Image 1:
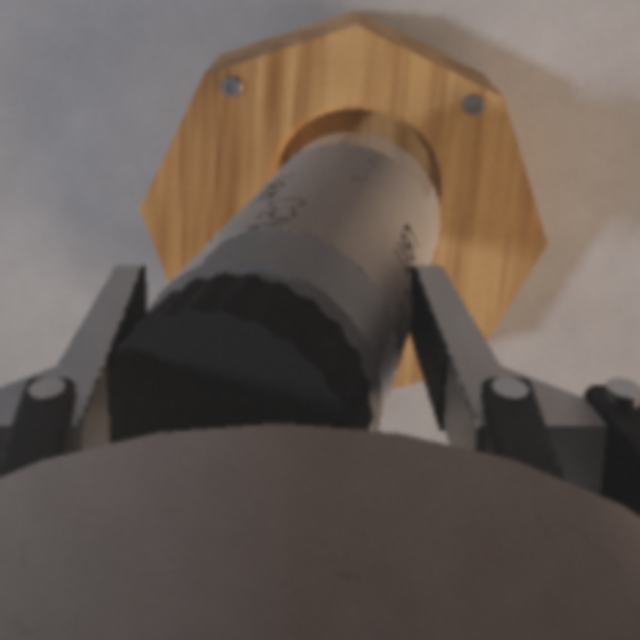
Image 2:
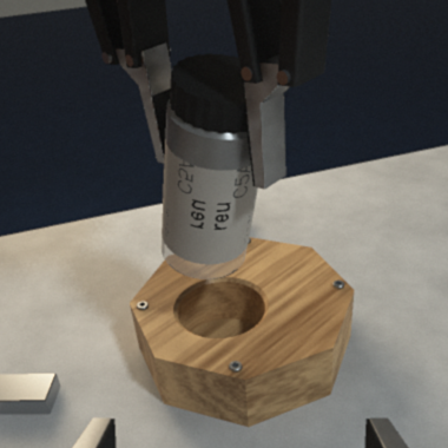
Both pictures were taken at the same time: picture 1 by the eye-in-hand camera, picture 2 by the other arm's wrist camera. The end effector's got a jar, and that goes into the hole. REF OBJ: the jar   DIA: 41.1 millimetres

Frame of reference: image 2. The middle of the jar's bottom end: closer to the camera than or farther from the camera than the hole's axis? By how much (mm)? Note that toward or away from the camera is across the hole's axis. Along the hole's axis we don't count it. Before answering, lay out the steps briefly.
Image 2: leading end at [203, 252], hole at [221, 305]
Image 1: leading end at [357, 209], hole at [354, 187]
Let g be the gap along the axis, d the offset away from image 2's camera, and s the offset to the right in image 2
s ≈ -6.1 mm
In image 2 it looks 26.9 mm out along the axis: 0.77 g + 0.64 d + 0.01 s = 26.9
In image 1 it looks 0.6 mm across the axis (right is positive): 0.67 d - 0.74 s = 0.6
Solving: g = 39.9 mm, d = -5.8 mm
Answer: closer, 5.8 mm
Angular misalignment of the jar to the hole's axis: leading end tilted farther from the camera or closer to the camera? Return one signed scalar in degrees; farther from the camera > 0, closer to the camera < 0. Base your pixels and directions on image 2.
10
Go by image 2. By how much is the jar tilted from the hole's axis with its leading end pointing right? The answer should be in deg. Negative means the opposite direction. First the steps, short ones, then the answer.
Leading end at [203, 252]
50 mm back along its center line: [213, 166]
If it were straight, that would be at [192, 157]
The difference has a component of 19.1 px right
At about 2.32 px/mm, that's 19.1 / 2.32 = 8.2 mm
Its tail end leans asin(8.2 / 50) = 9° that way, so its leading end points left
Answer: -9
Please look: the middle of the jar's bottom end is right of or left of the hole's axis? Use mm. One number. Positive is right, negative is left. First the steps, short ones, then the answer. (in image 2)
Leading end at [203, 252], hole at [221, 305]
Gap along the axis ≈ 39.6 mm
Pushed straight in, it lands at [210, 313]
Its miss has a component of 11.4 px left
Scale that way ≈ 1.87 px/mm
Offset = 11.4 / 1.87 = 6.1 mm
Answer: -6.1
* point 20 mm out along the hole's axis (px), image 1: [355, 211]
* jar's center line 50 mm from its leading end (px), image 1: [301, 303]
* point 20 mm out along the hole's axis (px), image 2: [218, 276]
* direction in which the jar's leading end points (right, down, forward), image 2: [-0.13, 0.69, 0.71]
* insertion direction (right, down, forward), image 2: [0.05, 0.79, 0.61]
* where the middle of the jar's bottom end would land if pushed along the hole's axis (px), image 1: [354, 160]
